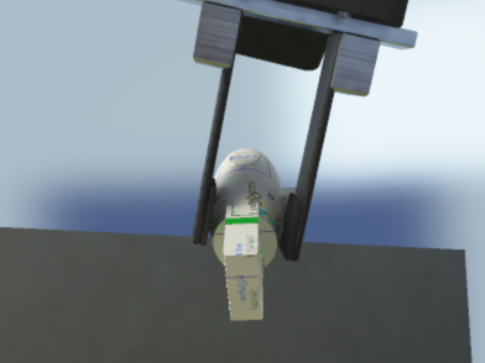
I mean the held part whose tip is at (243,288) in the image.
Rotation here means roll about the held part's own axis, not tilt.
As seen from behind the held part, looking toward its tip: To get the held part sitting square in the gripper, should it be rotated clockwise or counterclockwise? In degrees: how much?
16° counterclockwise
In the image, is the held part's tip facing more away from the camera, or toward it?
toward
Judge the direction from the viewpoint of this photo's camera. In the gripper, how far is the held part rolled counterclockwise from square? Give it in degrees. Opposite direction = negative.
16
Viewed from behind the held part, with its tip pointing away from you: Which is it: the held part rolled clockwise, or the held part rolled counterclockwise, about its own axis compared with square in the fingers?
clockwise
